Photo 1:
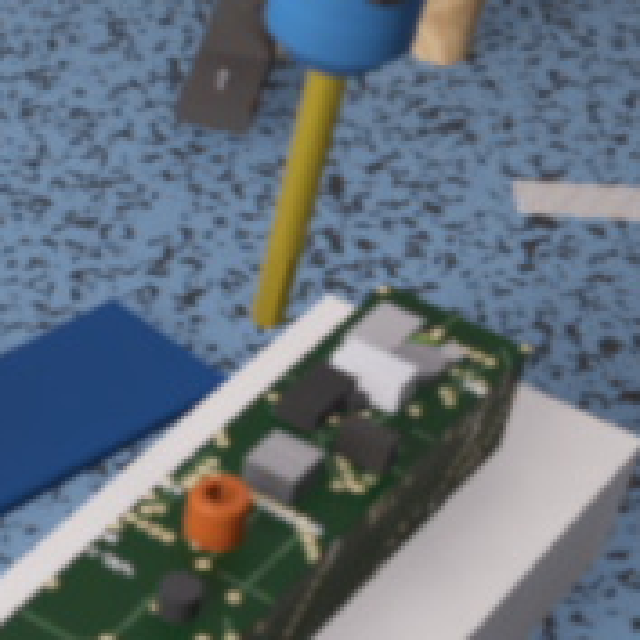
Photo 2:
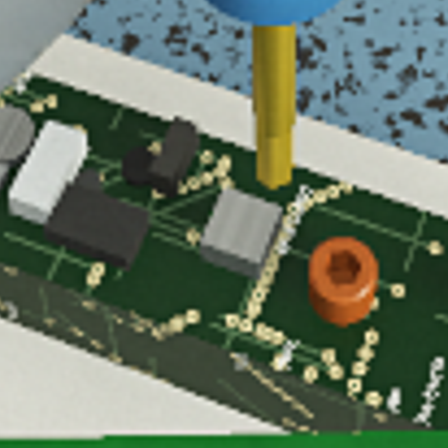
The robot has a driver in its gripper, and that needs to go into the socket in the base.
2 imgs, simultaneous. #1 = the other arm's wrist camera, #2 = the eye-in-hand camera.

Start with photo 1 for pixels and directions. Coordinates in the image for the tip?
[266, 320]

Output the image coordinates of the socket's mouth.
[220, 492]

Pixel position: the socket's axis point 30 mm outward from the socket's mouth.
[255, 288]

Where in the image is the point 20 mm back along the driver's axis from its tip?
[303, 172]

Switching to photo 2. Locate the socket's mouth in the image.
[342, 267]

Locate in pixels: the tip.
[274, 171]

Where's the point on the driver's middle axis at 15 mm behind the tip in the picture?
[274, 91]

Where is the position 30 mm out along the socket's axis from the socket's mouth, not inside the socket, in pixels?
[347, 137]

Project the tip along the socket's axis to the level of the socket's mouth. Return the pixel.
[276, 259]

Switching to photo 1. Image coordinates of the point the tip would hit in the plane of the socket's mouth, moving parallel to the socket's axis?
[241, 457]

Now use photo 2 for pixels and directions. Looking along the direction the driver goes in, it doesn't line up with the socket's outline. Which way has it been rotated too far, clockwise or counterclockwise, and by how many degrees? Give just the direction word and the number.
counterclockwise 16

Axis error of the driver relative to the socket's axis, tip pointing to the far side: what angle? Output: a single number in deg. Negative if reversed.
-3

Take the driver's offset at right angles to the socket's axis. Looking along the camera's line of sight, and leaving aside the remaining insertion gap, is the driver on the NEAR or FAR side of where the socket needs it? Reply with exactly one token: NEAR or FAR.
FAR

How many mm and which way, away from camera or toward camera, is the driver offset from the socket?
1.0 mm away from the camera.

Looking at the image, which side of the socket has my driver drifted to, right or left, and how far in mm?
Left, 7.5 mm

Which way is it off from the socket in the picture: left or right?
Left
